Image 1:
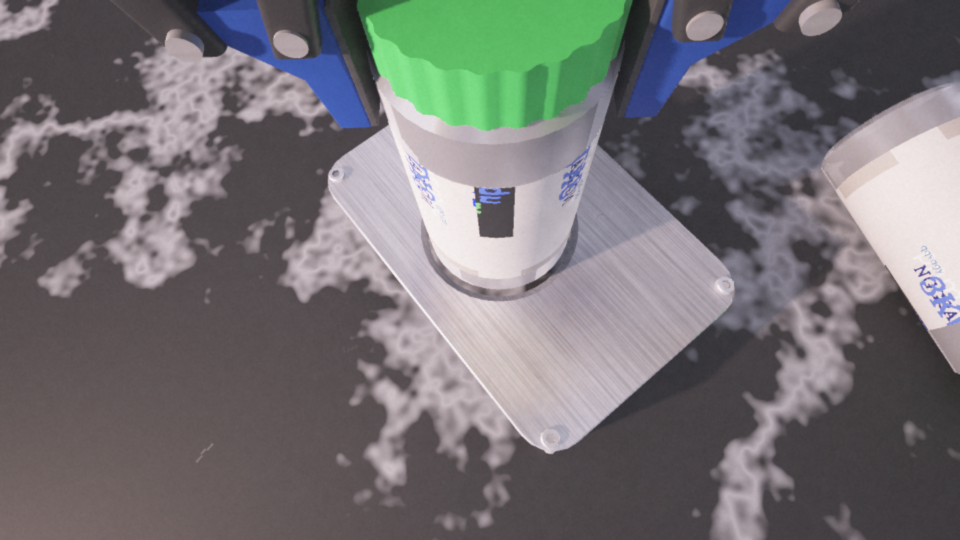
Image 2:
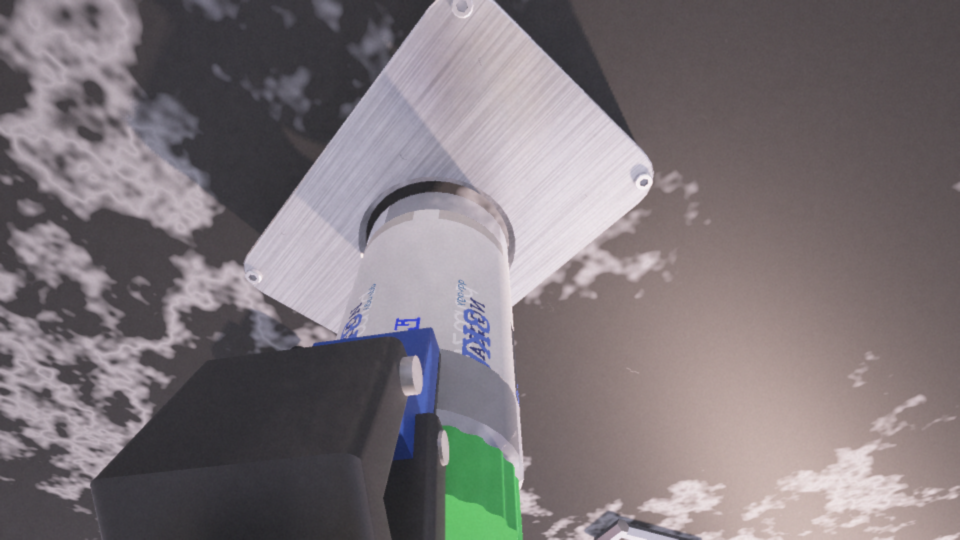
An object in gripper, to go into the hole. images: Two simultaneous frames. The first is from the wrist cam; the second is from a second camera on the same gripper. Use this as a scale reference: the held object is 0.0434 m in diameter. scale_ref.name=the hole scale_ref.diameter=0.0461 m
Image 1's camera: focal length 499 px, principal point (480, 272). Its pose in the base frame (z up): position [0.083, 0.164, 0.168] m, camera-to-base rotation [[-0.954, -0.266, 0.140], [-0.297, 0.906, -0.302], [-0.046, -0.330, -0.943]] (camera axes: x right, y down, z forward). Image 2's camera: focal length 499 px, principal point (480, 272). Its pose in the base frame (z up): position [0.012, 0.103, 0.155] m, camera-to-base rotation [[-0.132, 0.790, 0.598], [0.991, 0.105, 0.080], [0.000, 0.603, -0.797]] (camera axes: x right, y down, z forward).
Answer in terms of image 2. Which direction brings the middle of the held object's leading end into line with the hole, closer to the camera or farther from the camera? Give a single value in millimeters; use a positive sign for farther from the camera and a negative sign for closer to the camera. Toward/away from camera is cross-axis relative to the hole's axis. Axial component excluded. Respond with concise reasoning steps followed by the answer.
Image 2: leading end at (438, 250), hole at (437, 247)
Image 1: leading end at (499, 225), hole at (499, 225)
Let g be the gap along the axis, d the offset away from image 2's camera, and s the offset to the right in image 2
s ≈ 0.5 mm
In image 2 it looks 0.7 mm out along the axis: 0.57 g + 0.82 d = 0.7
In image 1 it looks 0.0 mm across the axis (right is positive): -0.95 d - 0.33 s = 0.0
Solving: g = 1.5 mm, d = -0.2 mm
So: 0.2

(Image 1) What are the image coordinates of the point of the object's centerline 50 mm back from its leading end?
(496, 130)

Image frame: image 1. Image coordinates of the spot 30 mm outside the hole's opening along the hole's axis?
(497, 177)

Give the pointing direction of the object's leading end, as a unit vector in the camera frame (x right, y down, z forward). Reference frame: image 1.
[0.04, 0.33, 0.94]

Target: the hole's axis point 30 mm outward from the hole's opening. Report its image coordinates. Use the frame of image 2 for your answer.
(429, 310)

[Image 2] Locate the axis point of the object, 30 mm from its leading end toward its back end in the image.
(431, 313)

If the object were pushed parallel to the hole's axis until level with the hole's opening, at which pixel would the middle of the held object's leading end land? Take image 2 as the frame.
(439, 247)

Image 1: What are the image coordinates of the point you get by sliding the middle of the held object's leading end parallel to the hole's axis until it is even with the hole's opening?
(499, 227)

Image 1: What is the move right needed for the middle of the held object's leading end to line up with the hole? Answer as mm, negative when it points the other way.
0.0

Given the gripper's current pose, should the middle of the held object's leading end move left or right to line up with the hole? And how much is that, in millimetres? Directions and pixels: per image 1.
0.0 mm
